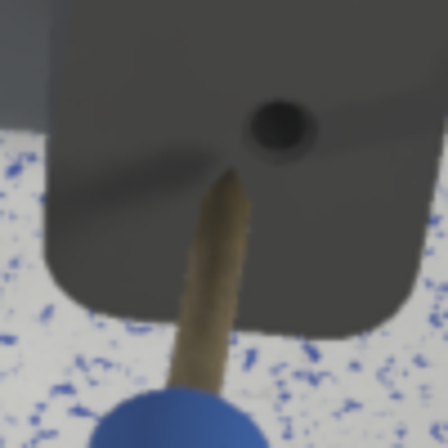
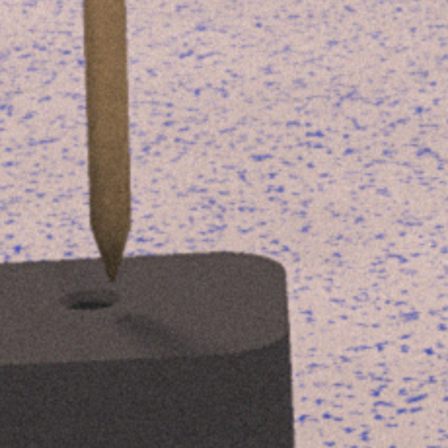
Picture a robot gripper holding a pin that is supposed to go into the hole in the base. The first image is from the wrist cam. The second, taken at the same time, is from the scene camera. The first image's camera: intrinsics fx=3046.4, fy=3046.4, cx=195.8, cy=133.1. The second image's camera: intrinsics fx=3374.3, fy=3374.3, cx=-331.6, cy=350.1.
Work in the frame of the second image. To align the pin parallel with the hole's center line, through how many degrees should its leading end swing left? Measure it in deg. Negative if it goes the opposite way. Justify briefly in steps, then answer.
Leading end at (112, 281)
20 mm back along its center line: (106, 86)
If it were straight, that would be at (99, 78)
The difference has a component of 6.3 px right
At about 10.83 px/mm, that's 6.3 / 10.83 = 0.6 mm
Its rear end leans asin(0.6 / 20) = 2° that way, so its leading end points left
Answer: -2
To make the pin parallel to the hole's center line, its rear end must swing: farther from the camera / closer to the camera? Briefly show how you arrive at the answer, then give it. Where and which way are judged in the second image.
Leading end at (112, 281)
20 mm back along its center line: (106, 86)
If it were straight, that would be at (99, 78)
The difference has a component of 6.5 px closer to the camera
At about 2.77 px/mm, that's 6.5 / 2.77 = 2.3 mm
Its rear end leans asin(2.3 / 20) = 7° that way, so its leading end points farther from the camera
Answer: farther
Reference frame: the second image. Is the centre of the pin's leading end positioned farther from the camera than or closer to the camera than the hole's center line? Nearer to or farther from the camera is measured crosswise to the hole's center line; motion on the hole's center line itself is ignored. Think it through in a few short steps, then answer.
The second image: leading end at (112, 281), hole at (90, 299)
The first image: leading end at (232, 170), hole at (279, 131)
Let g be the gap along the axis, d the offset away from the second image's camera, and s the offset to the right in the second image
s ≈ 2.2 mm
In the second image it looks 1.6 mm out along the axis: 0.95 g + 0.32 d = 1.6
In the first image it looks -4.0 mm across the axis (right is positive): 0.98 d - 0.19 s = -4.0
Solving: g = 2.9 mm, d = -3.7 mm
Answer: closer
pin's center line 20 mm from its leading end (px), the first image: (208, 304)
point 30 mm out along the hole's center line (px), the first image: (300, 328)
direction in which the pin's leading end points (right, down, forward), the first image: [0.10, -0.48, 0.87]
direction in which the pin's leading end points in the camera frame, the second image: [0.08, 0.90, 0.43]
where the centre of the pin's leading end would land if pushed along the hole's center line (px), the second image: (114, 310)
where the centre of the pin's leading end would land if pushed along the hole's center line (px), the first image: (230, 152)
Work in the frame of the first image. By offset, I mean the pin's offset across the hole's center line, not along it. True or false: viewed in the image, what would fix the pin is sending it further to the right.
True
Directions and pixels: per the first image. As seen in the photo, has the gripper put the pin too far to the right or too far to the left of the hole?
It has put it too far to the left.
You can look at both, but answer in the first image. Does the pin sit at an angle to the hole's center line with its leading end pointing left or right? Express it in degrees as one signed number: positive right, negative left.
7
